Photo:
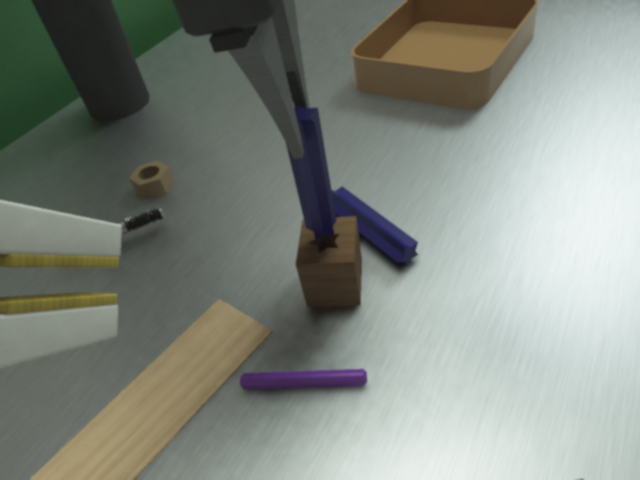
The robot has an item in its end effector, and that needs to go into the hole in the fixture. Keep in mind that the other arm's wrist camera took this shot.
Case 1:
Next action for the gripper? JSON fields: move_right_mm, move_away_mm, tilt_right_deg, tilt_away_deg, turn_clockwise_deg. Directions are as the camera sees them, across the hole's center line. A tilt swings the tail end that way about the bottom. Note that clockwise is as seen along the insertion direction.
{"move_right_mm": 0.3, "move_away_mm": -4.2, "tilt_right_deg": 0, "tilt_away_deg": 6, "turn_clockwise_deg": -3}
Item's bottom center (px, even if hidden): (322, 229)
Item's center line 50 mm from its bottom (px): (311, 172)
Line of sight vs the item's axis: 41.6°
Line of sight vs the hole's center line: 46.1°
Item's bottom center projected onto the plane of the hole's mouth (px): (324, 237)
